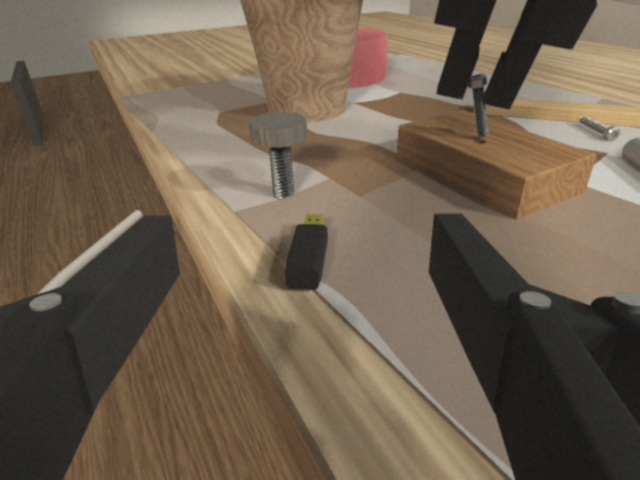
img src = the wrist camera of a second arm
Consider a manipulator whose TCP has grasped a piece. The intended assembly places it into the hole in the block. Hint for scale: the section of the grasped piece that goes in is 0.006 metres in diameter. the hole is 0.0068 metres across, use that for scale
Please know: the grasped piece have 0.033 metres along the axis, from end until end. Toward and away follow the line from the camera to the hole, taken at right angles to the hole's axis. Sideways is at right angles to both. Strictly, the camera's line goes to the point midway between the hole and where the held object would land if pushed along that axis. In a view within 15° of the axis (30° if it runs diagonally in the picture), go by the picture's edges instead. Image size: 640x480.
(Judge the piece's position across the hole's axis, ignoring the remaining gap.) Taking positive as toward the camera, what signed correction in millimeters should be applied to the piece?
+3.3 mm

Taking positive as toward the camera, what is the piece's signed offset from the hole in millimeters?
-3.3 mm

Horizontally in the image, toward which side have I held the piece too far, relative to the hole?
The right.

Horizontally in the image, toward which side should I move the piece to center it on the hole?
The left.

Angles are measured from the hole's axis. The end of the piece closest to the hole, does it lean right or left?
It leans right.

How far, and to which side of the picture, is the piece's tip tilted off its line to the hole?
15° to the right

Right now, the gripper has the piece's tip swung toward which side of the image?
Right
